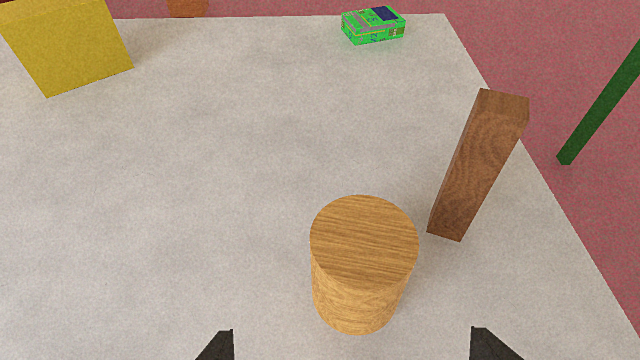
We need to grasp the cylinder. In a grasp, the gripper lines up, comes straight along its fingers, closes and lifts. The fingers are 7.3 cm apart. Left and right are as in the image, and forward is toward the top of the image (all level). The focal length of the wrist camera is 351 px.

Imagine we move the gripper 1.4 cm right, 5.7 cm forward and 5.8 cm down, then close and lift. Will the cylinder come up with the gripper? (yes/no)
yes

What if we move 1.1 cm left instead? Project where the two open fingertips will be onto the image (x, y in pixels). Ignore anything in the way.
[199, 353] and [434, 351]
